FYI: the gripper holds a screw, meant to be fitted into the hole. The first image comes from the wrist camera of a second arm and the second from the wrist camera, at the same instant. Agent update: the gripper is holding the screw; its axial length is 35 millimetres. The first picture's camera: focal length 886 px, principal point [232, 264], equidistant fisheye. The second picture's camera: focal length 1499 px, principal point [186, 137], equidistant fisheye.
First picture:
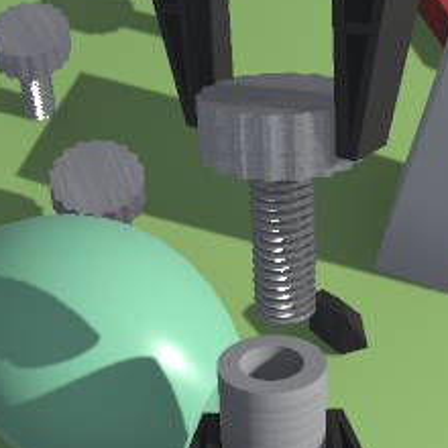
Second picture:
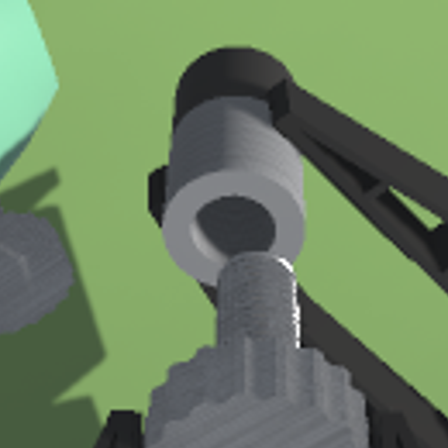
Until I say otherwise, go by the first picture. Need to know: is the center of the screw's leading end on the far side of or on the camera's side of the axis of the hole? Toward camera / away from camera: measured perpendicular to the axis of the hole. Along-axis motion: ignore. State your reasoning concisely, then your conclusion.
The first picture: tip at [285, 309], hole at [271, 362]
The second picture: tip at [257, 281], hole at [233, 231]
Let g be the gap along the axis, d the offset away from the first picture's camera, and s the offset to the right in the first picture
s ≈ 2.4 mm
In the first picture it looks 8.3 mm out along the axis: 0.84 g + 0.53 d - 0.01 s = 8.3
In the second picture it looks 6.1 mm out along the axis: 0.56 g - 0.64 d - 0.53 s = 6.1
Solving: g = 11.1 mm, d = -1.8 mm
=> Camera's side
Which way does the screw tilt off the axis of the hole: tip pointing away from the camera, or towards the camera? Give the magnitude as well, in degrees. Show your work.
Tip at [285, 309]
30 mm back along its center line: [280, 127]
If it were straight, that would be at [281, 127]
The difference has a component of 0.1 px away from the camera
At about 2.03 px/mm, that's 0.1 / 2.03 = 0.0 mm
Its rear end leans asin(0.0 / 30) = 0° that way
=> 0°
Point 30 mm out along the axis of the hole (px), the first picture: [266, 194]
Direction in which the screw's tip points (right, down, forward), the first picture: [0.05, 0.90, 0.44]
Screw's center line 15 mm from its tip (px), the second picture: [257, 358]
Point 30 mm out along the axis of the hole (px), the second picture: [229, 381]
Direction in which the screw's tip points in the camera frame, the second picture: [0.04, -0.51, 0.86]
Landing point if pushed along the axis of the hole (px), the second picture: [257, 231]
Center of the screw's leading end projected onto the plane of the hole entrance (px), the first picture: [286, 368]
